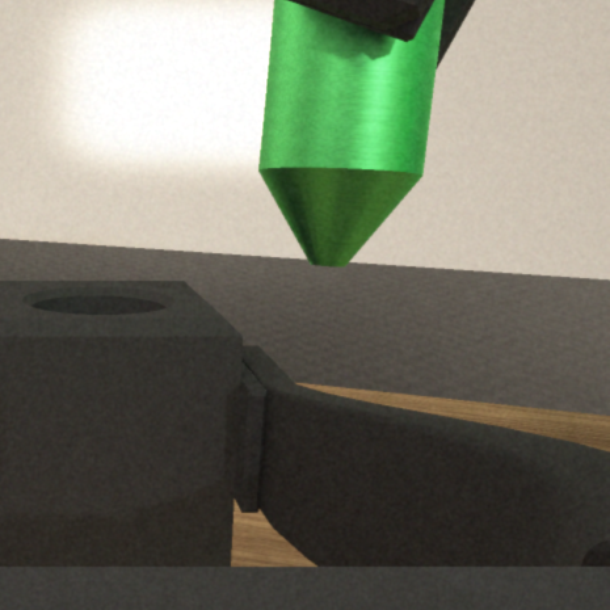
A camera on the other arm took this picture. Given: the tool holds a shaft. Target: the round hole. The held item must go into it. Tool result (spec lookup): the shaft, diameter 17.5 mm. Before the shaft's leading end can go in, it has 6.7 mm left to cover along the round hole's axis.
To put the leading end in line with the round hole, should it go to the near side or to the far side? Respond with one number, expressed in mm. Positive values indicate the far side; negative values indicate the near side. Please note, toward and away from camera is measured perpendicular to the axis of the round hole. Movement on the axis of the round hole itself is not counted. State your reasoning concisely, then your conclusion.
Leading end at [327, 265], round hole at [98, 299]
Gap along the axis ≈ 6.7 mm
Pushed straight in, it lands at [323, 322]
Its miss has a component of 13.9 px to the near side
Scale that way ≈ 1.51 px/mm
Offset = 13.9 / 1.51 = 9.2 mm
Answer: 9.2
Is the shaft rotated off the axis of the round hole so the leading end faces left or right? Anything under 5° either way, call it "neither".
neither
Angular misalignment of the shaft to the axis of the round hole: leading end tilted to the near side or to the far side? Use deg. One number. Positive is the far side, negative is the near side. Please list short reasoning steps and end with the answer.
Leading end at [327, 265]
20 mm back along its center line: [346, 86]
If it were straight, that would be at [341, 85]
The difference has a component of 2.6 px to the far side
At about 1.84 px/mm, that's 2.6 / 1.84 = 1.4 mm
Its back end leans asin(1.4 / 20) = 4° that way, so its leading end points to the near side
Answer: -4
